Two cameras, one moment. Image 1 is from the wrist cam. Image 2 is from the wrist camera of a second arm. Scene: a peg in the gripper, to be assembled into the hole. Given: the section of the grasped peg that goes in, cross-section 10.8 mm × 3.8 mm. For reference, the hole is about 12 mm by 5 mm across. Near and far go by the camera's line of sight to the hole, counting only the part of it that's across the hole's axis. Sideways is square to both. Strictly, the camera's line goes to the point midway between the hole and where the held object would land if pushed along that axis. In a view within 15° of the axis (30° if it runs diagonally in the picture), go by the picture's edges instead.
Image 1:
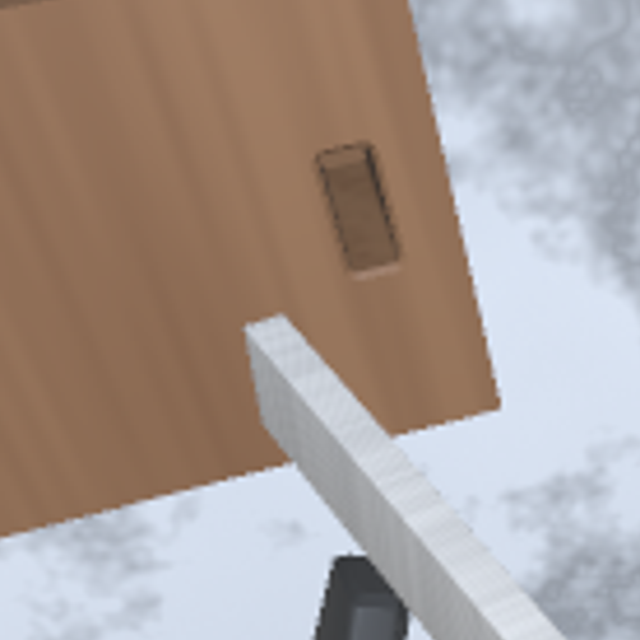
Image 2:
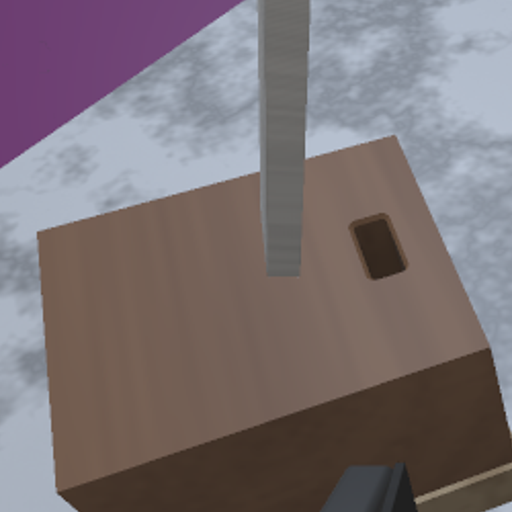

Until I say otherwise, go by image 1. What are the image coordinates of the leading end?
(271, 369)
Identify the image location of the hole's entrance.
(360, 213)
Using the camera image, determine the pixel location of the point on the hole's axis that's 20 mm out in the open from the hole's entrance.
(390, 311)
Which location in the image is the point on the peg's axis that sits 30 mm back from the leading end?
(428, 558)
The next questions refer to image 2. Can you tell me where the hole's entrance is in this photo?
(378, 245)
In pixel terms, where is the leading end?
(280, 245)
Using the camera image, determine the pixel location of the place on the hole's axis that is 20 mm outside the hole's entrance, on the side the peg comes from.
(338, 131)
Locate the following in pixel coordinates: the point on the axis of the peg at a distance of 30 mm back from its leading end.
(282, 41)
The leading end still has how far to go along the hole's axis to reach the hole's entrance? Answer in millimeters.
11 mm
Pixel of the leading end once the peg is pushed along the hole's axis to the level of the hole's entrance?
(308, 305)
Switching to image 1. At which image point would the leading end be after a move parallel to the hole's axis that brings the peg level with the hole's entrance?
(262, 311)
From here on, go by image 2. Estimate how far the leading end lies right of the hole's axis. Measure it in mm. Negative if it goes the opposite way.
-12
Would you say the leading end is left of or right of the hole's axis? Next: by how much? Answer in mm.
left, 12 mm
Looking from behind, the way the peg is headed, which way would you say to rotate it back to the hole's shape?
Counterclockwise.
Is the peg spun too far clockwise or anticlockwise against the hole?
clockwise
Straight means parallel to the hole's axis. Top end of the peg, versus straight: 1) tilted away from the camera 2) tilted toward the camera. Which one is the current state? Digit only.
2
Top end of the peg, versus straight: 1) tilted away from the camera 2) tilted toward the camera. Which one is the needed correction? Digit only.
1
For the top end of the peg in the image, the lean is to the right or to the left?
right
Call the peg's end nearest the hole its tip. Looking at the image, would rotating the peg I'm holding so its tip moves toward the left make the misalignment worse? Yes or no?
Yes
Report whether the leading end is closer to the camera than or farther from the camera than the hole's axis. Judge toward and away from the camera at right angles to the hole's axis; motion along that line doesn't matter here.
closer
